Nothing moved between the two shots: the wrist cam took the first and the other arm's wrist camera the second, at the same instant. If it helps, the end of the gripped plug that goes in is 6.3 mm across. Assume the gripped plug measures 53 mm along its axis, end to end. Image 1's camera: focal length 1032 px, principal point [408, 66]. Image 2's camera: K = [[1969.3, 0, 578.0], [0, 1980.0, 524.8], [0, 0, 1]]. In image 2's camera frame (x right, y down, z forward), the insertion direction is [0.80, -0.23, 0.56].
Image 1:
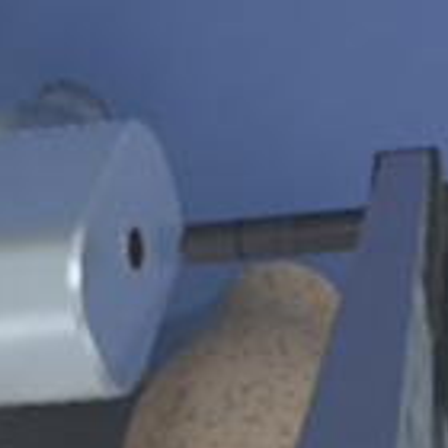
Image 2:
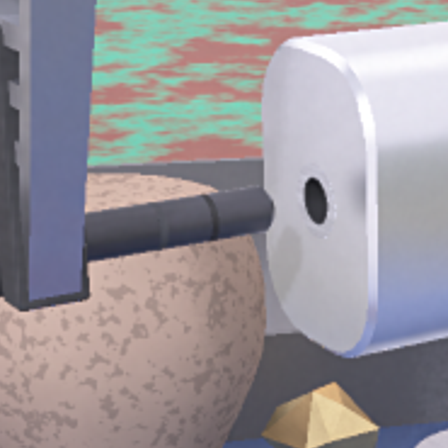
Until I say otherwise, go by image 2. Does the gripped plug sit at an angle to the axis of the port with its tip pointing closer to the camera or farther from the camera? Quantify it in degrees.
0.3° farther
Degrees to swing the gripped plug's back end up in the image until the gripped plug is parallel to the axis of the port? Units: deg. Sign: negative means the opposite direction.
0.1
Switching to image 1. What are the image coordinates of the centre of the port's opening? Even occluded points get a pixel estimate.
[135, 248]
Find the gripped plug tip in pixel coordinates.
[183, 245]
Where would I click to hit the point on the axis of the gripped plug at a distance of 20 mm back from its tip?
[311, 233]
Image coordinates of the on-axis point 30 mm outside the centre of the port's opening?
[327, 231]
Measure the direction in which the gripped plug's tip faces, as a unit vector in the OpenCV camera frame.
[-0.99, 0.11, 0.11]
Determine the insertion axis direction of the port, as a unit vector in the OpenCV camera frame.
[-0.99, 0.10, 0.11]
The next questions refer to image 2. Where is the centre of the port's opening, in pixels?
[315, 200]
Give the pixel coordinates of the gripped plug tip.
[267, 207]
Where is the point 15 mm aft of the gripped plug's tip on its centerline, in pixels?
[167, 224]
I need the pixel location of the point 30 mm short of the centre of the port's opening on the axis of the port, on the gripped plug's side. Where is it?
[116, 233]
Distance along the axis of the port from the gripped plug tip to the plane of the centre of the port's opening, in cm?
0.76 cm
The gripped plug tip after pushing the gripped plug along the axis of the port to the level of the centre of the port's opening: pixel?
[315, 200]
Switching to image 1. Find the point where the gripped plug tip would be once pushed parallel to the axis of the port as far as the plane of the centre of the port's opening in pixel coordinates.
[135, 249]
